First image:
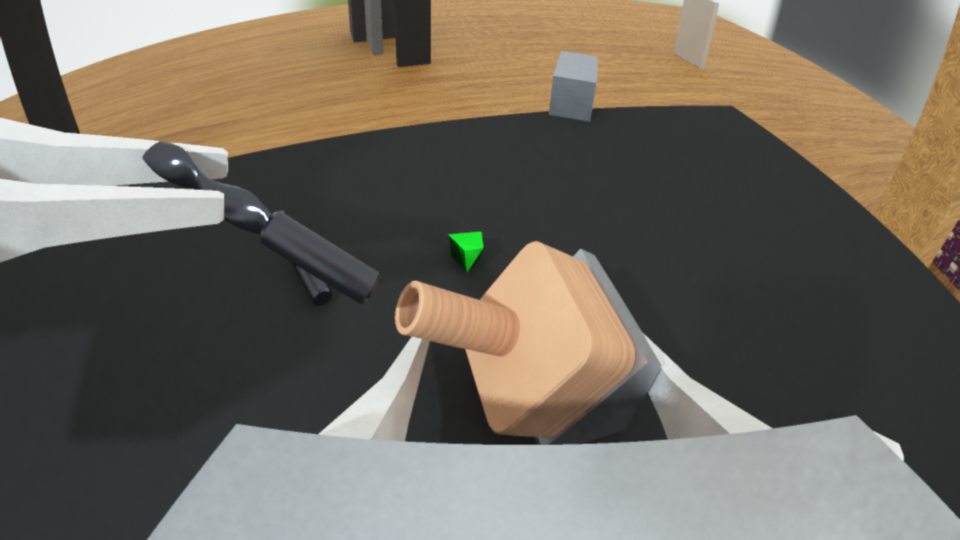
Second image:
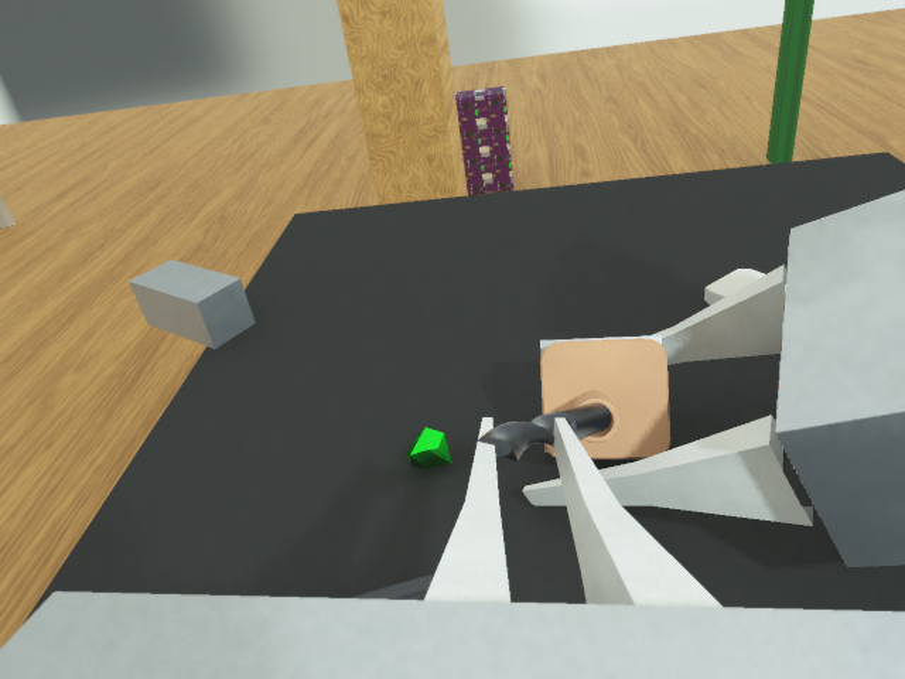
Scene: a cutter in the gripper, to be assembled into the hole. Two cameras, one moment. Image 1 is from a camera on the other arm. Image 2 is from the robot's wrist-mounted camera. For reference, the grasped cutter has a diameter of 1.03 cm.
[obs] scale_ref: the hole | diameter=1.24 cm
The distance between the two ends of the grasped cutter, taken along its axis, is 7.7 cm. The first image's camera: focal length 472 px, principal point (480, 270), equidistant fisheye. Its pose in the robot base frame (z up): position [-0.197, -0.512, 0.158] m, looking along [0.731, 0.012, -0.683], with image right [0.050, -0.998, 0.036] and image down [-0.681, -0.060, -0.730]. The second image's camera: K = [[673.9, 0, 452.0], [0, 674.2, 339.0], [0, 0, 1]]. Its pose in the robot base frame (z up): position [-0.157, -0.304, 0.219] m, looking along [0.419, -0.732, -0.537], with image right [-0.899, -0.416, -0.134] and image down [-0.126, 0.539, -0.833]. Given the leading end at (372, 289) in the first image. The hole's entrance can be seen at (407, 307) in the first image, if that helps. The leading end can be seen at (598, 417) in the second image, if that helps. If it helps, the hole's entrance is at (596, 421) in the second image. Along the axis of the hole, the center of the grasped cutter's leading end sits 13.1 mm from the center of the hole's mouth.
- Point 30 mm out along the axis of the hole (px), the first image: (312, 280)
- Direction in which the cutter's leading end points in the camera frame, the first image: [0.82, 0.51, 0.27]
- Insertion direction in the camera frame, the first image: [0.79, 0.27, 0.55]
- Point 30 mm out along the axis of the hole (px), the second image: (599, 433)
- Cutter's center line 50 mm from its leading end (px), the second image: (537, 434)
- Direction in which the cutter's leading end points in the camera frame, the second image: [0.52, 0.00, 0.85]
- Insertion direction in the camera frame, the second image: [0.18, -0.01, 0.98]
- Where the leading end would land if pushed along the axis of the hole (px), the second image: (596, 412)
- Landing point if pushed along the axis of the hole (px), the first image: (412, 301)
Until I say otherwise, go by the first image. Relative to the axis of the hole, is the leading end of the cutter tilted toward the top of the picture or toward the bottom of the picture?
Down
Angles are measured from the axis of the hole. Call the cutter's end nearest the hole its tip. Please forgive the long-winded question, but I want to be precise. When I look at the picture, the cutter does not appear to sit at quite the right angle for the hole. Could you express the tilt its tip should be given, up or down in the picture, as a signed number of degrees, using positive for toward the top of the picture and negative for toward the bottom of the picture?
+14.7°
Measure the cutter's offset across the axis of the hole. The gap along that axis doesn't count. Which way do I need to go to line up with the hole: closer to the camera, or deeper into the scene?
Deeper into the scene.
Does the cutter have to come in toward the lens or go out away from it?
out
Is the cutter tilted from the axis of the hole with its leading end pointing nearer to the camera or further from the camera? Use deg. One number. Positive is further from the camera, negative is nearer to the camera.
-15.6
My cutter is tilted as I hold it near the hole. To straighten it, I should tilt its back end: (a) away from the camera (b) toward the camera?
b
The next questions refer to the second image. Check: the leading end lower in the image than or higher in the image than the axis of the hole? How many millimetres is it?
Higher, 3.1 mm
